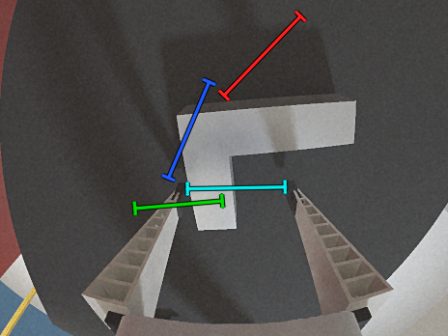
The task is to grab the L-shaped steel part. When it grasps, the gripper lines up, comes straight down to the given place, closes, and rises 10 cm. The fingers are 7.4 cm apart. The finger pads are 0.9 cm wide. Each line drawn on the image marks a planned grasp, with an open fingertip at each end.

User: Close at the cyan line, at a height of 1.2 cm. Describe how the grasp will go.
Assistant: It swings in the fingers, since they grip too far from its center of mass.
